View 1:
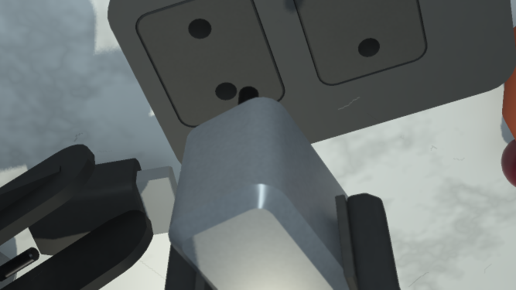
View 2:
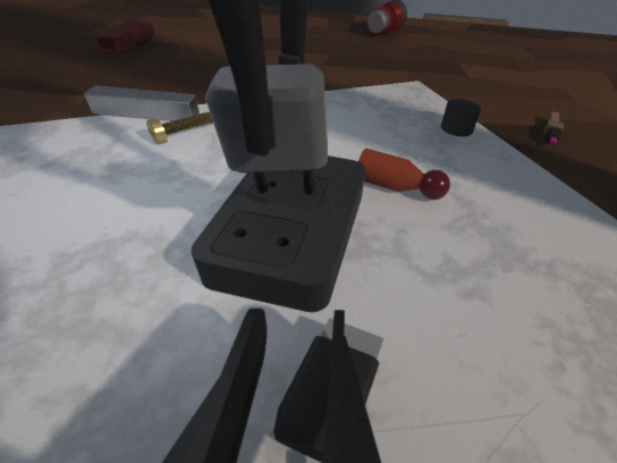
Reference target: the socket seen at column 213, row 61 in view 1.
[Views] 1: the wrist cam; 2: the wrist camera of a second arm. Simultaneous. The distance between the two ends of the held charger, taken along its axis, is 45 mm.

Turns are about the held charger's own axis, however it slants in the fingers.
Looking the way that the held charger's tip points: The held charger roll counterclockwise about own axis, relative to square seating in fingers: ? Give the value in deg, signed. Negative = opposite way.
14.8
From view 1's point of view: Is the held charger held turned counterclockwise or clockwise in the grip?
Counterclockwise
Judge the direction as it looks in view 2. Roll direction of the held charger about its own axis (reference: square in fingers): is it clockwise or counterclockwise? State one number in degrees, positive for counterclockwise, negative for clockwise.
14.8
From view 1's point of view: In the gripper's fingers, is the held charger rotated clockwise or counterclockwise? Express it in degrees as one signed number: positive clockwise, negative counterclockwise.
-14.8
